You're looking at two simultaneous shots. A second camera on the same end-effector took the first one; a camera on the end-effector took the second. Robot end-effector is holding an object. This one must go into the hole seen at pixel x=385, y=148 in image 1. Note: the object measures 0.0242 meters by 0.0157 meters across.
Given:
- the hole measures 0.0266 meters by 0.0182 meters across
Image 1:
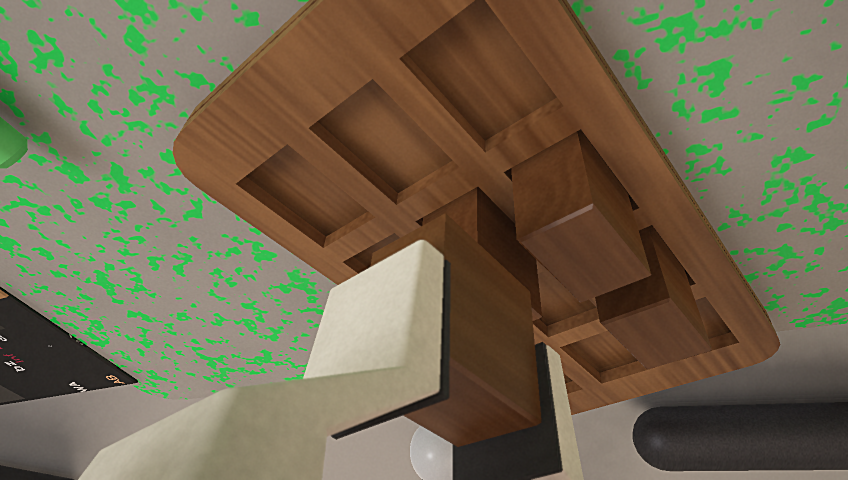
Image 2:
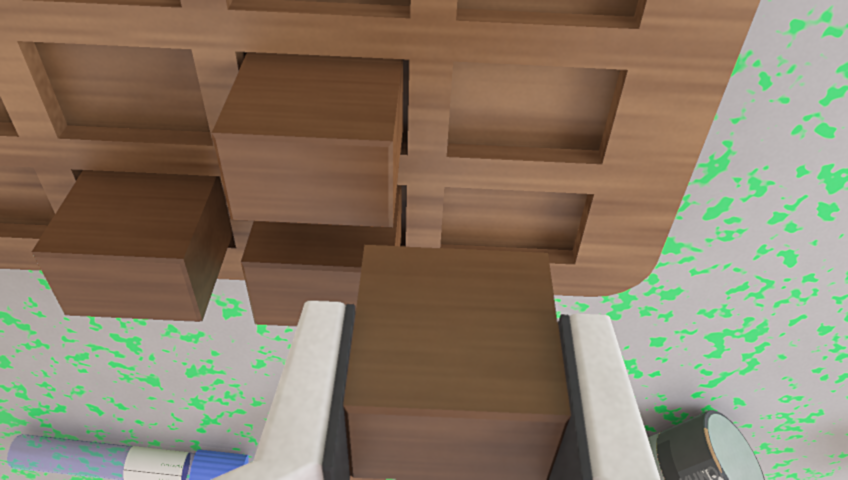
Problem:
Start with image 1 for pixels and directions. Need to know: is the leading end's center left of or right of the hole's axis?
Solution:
right

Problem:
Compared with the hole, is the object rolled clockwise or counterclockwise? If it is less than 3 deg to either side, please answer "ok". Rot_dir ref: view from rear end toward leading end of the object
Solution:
ok

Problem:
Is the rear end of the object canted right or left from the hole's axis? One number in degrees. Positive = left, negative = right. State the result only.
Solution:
0.2

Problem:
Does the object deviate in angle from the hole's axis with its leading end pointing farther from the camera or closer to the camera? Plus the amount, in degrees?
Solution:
farther, 0.2 deg

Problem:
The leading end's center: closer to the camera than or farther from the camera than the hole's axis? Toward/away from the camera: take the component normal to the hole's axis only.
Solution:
farther

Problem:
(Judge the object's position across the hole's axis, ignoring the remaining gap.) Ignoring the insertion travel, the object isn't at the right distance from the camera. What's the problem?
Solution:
It's too far from the camera.
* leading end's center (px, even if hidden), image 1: (453, 270)
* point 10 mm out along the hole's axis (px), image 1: (380, 179)
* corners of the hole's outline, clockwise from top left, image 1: (308, 128), (372, 78), (459, 167), (396, 204)
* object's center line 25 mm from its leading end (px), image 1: (449, 405)
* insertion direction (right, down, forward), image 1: [0.05, -0.72, 0.69]
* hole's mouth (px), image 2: (532, 115)
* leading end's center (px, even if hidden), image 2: (452, 285)
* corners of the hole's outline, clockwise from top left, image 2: (453, 61), (628, 69), (602, 164), (446, 157)
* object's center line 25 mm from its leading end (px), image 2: (452, 449)
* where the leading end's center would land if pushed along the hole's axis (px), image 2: (453, 158)
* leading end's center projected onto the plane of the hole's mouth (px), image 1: (456, 163)
